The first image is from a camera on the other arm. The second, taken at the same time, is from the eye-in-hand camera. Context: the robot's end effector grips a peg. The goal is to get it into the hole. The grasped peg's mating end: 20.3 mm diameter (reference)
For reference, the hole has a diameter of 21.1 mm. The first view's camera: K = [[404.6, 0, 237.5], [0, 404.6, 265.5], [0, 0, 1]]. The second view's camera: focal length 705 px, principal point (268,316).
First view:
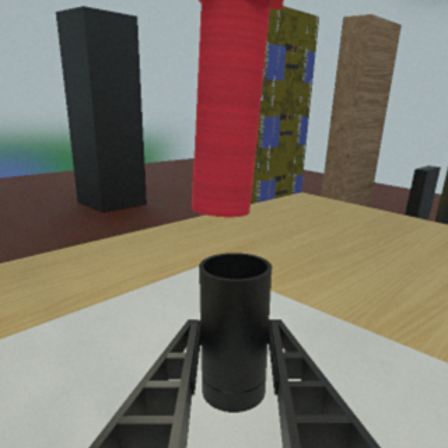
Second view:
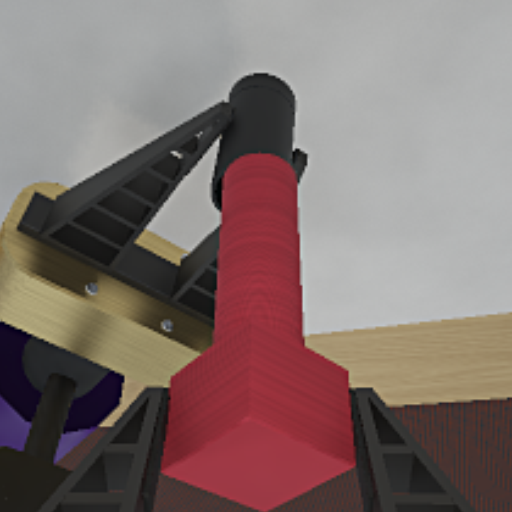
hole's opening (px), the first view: (235,265)
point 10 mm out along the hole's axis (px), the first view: (235,236)
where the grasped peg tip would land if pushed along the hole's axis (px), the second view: (263,152)
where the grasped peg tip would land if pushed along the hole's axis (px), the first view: (220,248)
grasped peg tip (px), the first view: (220,209)
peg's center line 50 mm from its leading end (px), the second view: (259,323)
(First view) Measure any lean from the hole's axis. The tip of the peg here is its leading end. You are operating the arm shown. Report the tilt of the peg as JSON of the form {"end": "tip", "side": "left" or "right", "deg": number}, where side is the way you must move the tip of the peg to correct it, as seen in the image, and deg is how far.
{"end": "tip", "side": "right", "deg": 4.1}
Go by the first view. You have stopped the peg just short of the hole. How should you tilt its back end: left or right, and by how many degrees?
Left, 4.1°
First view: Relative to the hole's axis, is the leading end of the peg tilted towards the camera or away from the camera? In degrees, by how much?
towards, 1.3°
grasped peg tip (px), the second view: (259,183)
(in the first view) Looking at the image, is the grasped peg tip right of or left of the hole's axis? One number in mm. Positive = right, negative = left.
-5
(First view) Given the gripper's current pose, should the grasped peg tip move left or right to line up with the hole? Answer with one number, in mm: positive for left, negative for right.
-5
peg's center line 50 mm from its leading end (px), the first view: (232,48)
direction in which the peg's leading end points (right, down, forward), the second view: [0.00, -0.76, 0.65]
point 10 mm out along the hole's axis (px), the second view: (246,216)
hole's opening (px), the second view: (249,195)
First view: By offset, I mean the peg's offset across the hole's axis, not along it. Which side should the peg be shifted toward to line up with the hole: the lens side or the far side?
the lens side
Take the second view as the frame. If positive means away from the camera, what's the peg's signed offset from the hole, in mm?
-16 mm
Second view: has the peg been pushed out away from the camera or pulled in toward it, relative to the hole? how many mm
pulled in toward the camera, 16 mm
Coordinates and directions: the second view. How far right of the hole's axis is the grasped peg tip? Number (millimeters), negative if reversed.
+3
